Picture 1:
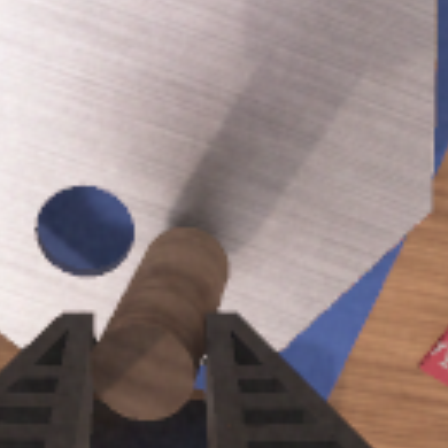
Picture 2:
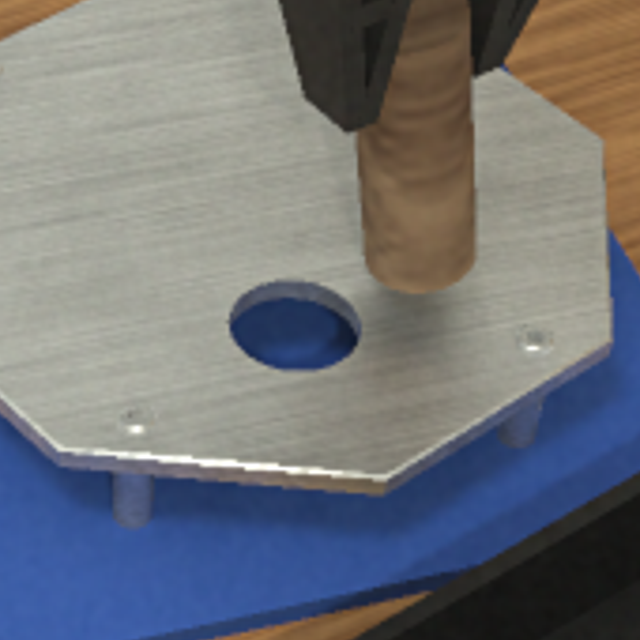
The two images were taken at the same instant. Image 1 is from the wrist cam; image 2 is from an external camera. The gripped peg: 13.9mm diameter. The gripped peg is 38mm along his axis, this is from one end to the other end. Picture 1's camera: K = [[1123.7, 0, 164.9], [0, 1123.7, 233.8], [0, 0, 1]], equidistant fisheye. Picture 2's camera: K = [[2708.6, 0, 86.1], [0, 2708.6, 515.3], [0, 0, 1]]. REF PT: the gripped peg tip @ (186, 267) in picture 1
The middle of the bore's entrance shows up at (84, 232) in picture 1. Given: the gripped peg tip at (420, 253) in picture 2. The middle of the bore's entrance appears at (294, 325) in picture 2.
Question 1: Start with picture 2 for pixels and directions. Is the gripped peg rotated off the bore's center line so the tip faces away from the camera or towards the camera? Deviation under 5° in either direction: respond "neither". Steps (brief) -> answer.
If it were straight, the gripped peg would be seen about 49° from end-on
It's seen about 46° from end-on
Its back end leans 49 - 46 = 3° towards the camera, so its tip points away from the camera
Answer: neither
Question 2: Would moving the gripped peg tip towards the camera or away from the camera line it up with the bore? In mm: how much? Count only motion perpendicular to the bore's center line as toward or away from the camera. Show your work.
Picture 2: tip at (420, 253), bore at (294, 325)
Picture 1: tip at (186, 267), bore at (84, 232)
Let g be the gap along the axis, d the offset away from picture 2's camera, and s the offset to the right in picture 2
s ≈ 14.2 mm
In picture 2 it looks 10.4 mm out along the axis: 0.73 g + 0.69 d - 0.02 s = 10.4
In picture 1 it looks 1.7 mm out along the axis: 0.41 g - 0.78 d + 0.47 s = 1.7
Solving: g = 5.8 mm, d = 9.4 mm
Answer: Towards, 9.4 mm
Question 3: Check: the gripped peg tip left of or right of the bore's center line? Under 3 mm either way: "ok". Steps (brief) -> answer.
Tip at (420, 253), bore at (294, 325)
Gap along the axis ≈ 5.8 mm
Pushed straight in, it lands at (415, 288)
Its miss has a component of 114.6 px right
Scale that way ≈ 8.06 px/mm
Offset = 114.6 / 8.06 = 14.2 mm
Answer: Right
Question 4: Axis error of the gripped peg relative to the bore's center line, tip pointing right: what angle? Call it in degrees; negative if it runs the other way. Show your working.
Tip at (420, 253)
30 mm back along its center line: (411, 66)
If it were straight, that would be at (449, 60)
The difference has a component of 37.6 px left
At about 8.69 px/mm, that's 37.6 / 8.69 = 4.3 mm
Its back end leans asin(4.3 / 30) = 8° that way, so its tip points right
Answer: 8
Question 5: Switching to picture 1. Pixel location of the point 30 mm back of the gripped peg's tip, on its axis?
(152, 347)
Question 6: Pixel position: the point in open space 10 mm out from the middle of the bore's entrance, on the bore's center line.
(78, 257)
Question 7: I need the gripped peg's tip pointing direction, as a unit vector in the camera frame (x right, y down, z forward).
[0.17, -0.33, 0.93]
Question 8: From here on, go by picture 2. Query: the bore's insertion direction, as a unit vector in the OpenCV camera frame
[-0.02, 0.67, 0.74]
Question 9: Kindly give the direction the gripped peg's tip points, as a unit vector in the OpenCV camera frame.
[0.13, 0.65, 0.75]
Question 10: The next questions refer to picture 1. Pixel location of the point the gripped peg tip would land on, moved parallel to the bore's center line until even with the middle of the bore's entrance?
(186, 252)
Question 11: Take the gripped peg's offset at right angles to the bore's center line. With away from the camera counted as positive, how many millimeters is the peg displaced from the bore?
1.2 mm
